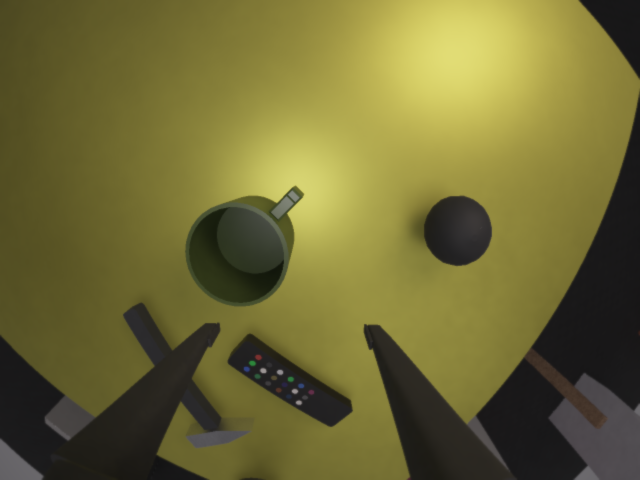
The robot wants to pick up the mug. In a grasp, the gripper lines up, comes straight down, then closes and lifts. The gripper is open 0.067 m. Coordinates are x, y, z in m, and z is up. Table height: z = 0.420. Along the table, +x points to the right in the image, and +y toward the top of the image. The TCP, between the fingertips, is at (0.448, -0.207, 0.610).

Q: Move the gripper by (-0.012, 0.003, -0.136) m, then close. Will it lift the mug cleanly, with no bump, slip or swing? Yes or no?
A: Yes

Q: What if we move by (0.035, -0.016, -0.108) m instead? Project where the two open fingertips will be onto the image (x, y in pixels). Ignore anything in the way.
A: (301, 281) and (383, 281)

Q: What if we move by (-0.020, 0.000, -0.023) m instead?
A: (197, 305) and (318, 308)

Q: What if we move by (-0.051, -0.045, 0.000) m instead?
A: (150, 387) and (261, 400)

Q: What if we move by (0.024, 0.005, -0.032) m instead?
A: (277, 292) and (397, 291)

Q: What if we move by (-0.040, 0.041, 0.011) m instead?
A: (121, 246) and (267, 247)

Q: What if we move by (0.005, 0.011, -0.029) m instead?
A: (240, 283) and (364, 283)

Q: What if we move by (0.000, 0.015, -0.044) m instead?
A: (238, 268) and (352, 269)

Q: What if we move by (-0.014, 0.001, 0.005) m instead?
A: (189, 328) and (334, 332)
